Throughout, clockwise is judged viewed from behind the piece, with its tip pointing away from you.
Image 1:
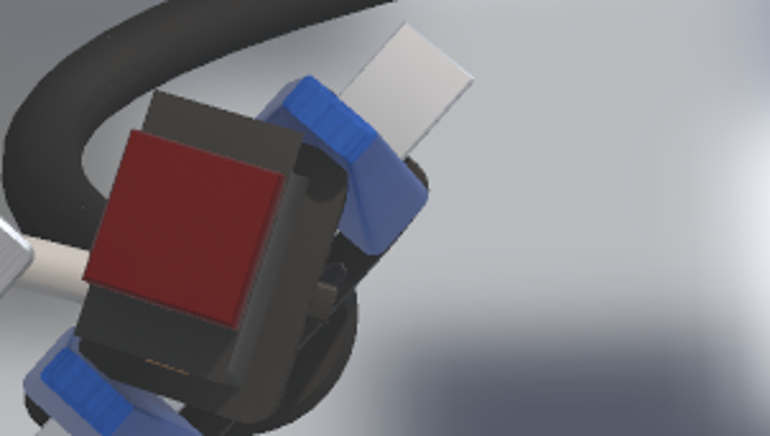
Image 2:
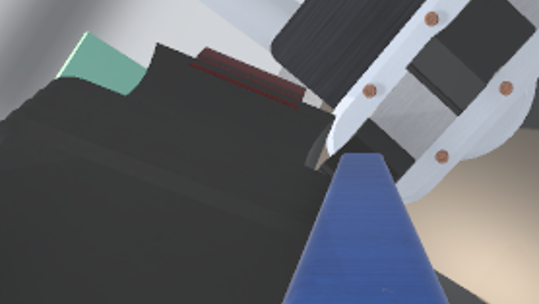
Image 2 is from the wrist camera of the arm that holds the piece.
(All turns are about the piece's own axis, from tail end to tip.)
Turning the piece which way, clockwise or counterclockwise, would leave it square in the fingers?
counterclockwise
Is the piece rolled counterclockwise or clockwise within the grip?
clockwise
